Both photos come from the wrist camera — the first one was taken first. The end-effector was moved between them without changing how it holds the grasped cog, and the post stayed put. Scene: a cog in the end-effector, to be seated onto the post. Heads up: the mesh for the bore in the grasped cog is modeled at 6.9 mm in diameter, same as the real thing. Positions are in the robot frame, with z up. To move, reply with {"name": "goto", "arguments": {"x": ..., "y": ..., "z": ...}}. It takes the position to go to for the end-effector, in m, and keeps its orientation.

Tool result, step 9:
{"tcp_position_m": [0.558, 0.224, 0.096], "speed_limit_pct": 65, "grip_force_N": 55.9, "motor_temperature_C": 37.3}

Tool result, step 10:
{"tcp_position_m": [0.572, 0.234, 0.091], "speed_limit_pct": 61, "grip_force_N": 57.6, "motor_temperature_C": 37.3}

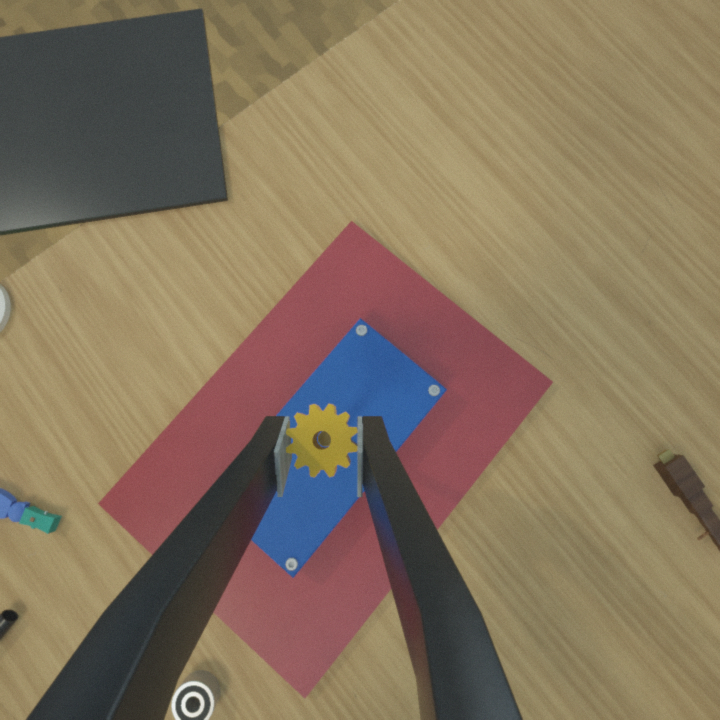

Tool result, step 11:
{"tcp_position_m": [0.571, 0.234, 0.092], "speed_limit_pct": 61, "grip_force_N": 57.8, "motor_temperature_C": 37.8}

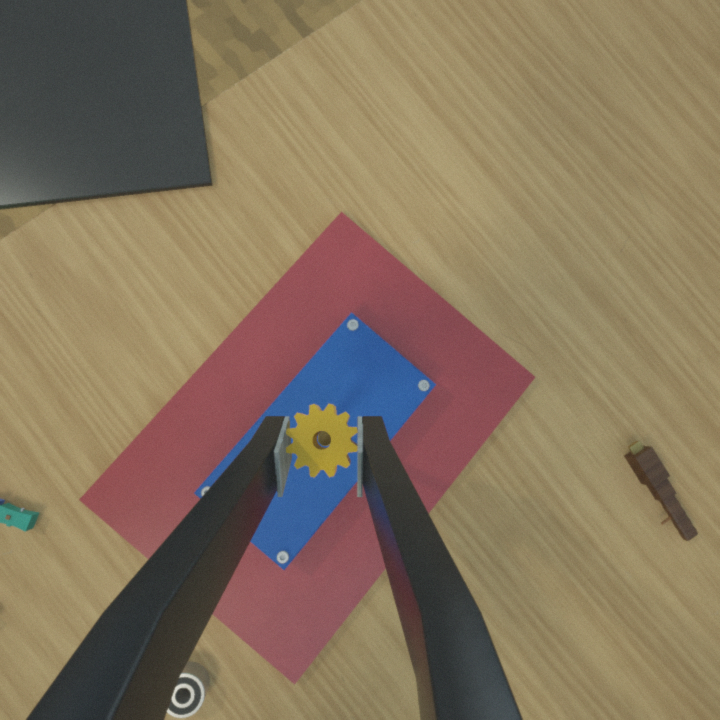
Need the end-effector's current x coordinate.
0.571

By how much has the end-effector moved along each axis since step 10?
[-0.001, 0.000, 0.001]
